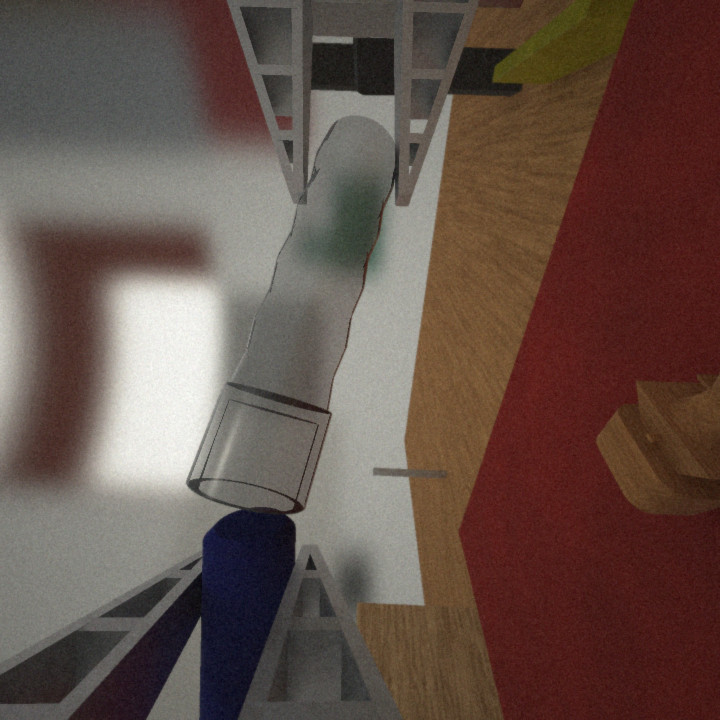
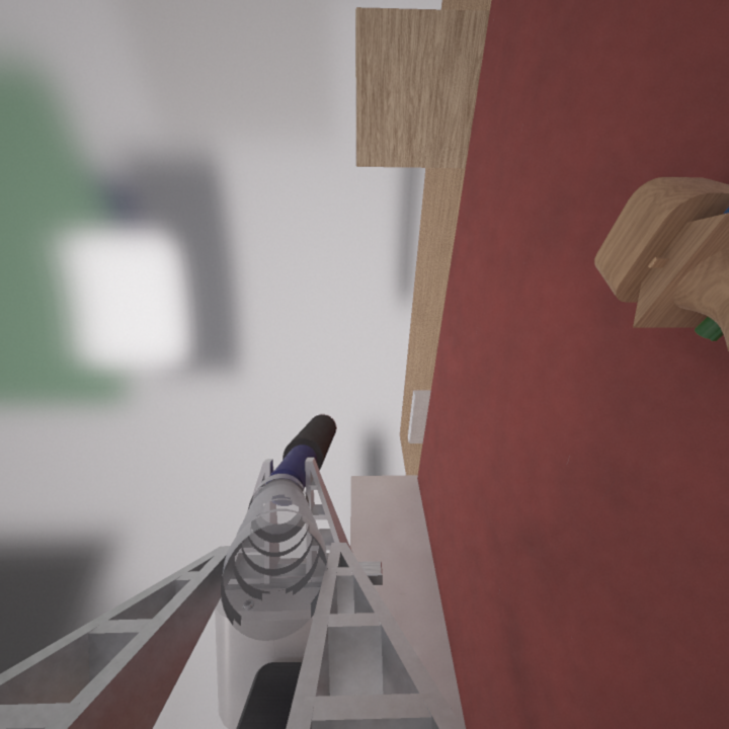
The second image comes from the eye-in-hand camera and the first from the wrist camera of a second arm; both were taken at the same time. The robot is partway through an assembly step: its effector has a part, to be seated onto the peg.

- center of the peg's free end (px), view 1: [251, 522]
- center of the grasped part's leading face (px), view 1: [248, 494]
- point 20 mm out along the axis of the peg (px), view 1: [253, 425]
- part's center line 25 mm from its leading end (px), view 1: [287, 376]
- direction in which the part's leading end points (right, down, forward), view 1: [-0.26, 0.93, -0.25]
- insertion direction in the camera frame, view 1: [-0.01, 1.00, -0.02]
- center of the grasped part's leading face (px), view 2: [279, 500]
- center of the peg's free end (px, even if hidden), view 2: [283, 489]
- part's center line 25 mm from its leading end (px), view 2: [279, 512]
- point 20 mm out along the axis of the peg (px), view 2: [270, 508]
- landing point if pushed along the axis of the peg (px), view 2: [283, 494]
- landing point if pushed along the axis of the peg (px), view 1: [247, 528]

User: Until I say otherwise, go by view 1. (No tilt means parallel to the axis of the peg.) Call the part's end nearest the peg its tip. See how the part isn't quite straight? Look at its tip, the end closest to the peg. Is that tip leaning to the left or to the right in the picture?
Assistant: Left

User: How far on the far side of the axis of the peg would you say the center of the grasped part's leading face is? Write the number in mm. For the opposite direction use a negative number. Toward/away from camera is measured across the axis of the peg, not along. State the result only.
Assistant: -2.5

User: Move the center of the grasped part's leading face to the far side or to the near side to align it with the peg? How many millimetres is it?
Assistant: far side, 2.5 mm

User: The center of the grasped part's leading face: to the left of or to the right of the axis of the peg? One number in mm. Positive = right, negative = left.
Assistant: -0.8

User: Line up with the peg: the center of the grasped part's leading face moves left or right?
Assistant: right

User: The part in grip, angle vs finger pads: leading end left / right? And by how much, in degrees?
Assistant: left, 15 degrees

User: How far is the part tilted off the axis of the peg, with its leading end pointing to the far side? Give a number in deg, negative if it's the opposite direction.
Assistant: -9

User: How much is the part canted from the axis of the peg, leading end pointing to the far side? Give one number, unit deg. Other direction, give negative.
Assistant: -9
